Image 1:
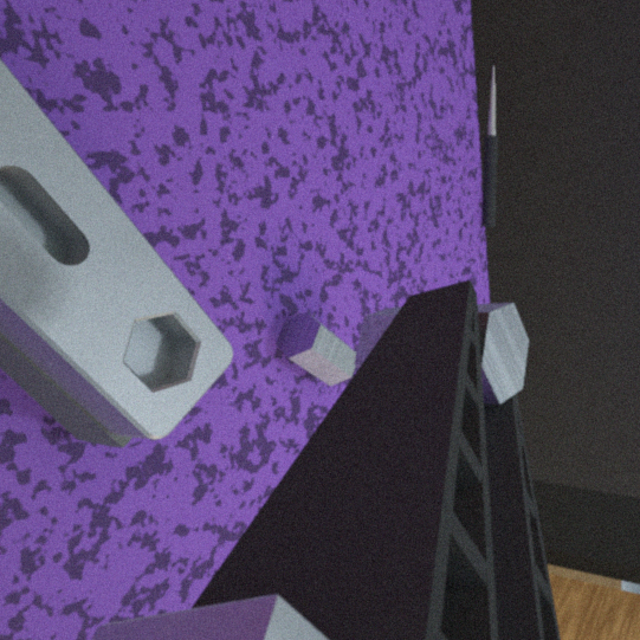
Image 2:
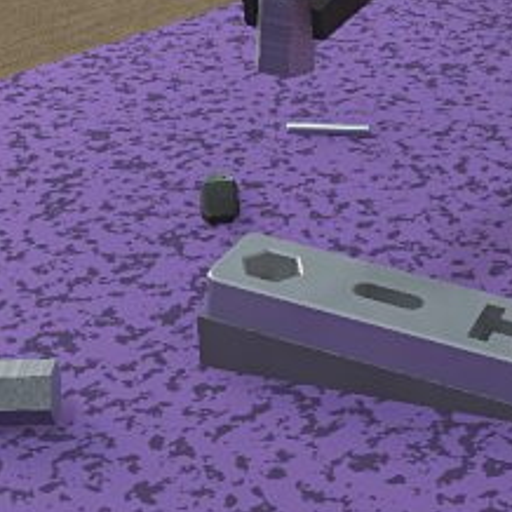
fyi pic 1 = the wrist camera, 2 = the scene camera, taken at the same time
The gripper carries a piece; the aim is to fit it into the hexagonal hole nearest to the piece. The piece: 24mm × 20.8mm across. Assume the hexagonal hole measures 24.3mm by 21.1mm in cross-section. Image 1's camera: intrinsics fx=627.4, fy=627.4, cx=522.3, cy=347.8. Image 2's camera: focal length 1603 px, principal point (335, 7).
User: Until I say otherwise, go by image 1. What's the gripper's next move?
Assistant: It's lined up and straight, so slide it straight in.

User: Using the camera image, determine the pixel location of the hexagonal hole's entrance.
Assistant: (164, 351)

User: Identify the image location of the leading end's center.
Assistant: (385, 352)

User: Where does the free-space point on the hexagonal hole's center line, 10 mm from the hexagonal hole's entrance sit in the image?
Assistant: (185, 351)

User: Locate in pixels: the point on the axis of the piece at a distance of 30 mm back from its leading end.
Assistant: (490, 352)

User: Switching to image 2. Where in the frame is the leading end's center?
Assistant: (284, 66)

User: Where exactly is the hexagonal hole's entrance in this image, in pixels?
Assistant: (272, 265)

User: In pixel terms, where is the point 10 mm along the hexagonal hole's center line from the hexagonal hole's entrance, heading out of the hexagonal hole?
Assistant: (273, 242)

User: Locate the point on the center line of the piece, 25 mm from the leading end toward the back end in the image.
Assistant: (288, 3)

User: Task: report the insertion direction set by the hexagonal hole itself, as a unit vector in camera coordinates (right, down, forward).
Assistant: [-0.07, 0.93, 0.36]

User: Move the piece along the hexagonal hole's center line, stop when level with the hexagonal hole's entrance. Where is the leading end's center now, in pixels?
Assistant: (272, 264)

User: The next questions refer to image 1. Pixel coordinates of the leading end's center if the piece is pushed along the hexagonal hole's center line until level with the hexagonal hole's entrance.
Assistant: (163, 351)
